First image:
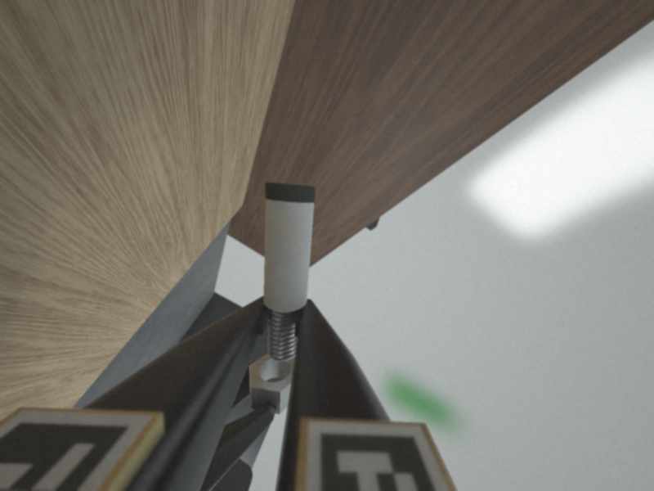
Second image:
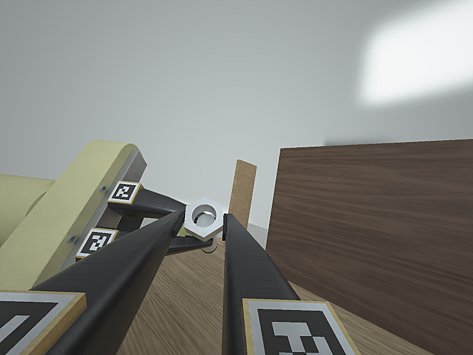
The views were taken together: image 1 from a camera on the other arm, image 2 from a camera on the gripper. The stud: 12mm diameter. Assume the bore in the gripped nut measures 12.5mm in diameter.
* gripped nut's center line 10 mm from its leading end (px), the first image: (274, 389)
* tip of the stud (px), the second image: (205, 222)
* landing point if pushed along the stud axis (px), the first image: (276, 349)
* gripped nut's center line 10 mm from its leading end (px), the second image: (204, 215)
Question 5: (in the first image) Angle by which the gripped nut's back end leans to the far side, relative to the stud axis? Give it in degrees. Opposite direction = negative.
0.2
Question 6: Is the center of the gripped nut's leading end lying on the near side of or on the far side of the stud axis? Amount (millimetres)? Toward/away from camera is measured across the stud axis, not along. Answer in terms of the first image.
1.1 mm to the far side
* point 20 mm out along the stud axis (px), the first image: (281, 391)
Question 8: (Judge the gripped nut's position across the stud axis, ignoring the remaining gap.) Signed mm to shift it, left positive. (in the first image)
-2.7 mm
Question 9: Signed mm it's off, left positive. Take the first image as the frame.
2.7 mm
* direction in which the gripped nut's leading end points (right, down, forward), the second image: [-0.11, 0.56, 0.82]
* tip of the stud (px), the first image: (283, 350)
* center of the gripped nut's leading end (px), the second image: (205, 221)
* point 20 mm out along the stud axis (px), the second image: (203, 209)
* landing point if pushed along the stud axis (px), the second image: (206, 227)
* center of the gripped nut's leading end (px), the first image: (275, 369)
